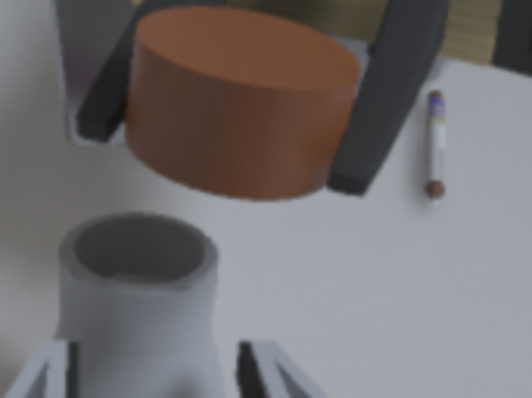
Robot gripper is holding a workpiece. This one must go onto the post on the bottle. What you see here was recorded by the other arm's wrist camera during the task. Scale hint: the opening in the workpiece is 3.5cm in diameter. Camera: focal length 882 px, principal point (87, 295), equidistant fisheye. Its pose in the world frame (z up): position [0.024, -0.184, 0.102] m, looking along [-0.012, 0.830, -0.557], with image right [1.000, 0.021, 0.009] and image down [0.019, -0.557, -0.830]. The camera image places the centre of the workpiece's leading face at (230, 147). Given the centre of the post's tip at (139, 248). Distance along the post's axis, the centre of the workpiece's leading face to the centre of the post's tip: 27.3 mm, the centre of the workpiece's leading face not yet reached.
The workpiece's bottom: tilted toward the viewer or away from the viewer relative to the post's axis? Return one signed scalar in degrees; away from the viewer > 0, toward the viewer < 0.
2
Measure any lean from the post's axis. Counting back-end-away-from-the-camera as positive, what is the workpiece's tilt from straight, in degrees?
-2 degrees
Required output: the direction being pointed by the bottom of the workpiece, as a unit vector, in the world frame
[-0.08, 0.04, -1.00]
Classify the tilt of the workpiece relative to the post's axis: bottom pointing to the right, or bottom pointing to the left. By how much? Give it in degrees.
5° left
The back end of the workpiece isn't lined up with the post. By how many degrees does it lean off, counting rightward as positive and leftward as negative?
+5°
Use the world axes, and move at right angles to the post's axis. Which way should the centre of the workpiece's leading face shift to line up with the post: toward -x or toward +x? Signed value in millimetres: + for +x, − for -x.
-15.4
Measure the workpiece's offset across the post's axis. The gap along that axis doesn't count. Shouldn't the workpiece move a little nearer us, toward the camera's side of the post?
No
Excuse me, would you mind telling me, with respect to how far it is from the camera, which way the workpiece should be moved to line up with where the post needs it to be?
Farther from the camera
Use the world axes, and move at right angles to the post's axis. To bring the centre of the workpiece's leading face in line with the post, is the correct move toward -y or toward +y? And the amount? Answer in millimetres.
8.7 mm +y
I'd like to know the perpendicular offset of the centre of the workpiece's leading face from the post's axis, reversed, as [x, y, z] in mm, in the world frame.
[-15.4, 8.7, 0.0]
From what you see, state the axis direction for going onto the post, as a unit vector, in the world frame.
[0.00, 0.00, -1.00]
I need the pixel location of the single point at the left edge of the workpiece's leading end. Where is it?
(124, 131)
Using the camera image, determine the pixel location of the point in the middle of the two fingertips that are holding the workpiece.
(213, 156)
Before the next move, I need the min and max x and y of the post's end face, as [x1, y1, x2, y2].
[62, 212, 216, 291]
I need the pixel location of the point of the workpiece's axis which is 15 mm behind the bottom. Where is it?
(244, 72)
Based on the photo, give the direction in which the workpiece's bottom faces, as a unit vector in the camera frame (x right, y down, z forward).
[-0.09, 0.80, 0.59]
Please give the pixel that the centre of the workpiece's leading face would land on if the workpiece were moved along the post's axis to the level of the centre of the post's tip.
(218, 272)
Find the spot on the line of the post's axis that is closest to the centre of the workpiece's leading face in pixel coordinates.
(144, 126)
